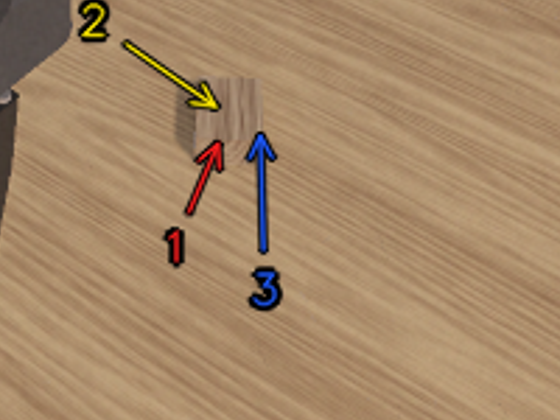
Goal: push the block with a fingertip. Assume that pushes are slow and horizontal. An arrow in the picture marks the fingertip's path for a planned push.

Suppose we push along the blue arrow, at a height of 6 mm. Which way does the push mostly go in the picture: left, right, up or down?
up

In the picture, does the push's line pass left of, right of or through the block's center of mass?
Right of it

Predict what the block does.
It slides, and turns counterclockwise by about 35° (seen from above).
